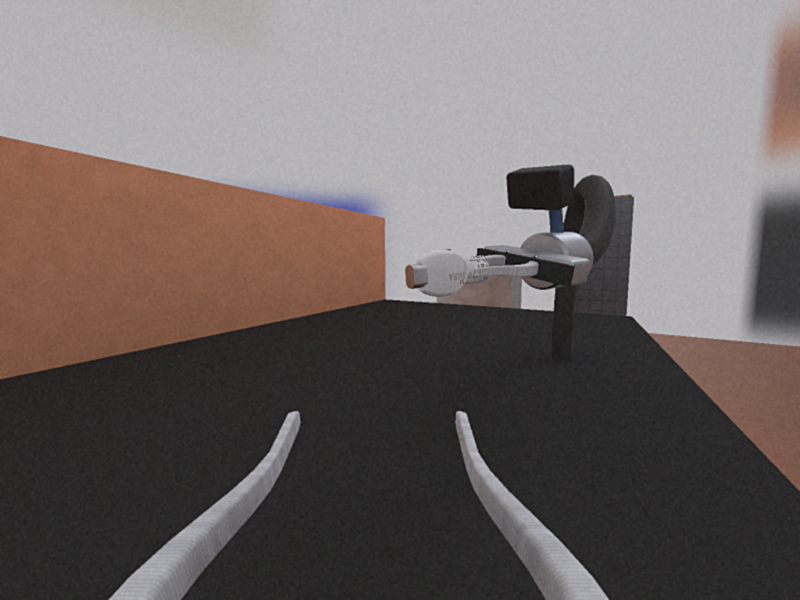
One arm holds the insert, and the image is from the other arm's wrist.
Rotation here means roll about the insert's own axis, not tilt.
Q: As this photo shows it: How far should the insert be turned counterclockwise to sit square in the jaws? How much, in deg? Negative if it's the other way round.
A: -11
